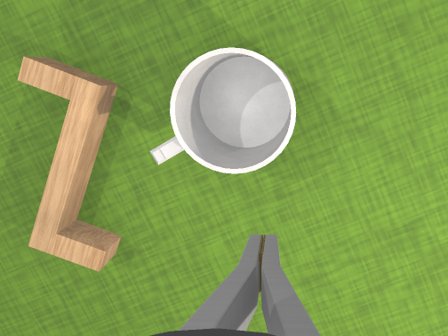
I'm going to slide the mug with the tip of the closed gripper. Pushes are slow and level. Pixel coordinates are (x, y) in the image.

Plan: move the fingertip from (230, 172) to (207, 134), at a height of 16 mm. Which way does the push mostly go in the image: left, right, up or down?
up

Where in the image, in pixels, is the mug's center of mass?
(234, 109)

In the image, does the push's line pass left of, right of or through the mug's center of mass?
Left of it

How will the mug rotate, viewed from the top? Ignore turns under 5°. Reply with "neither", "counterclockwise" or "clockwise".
clockwise
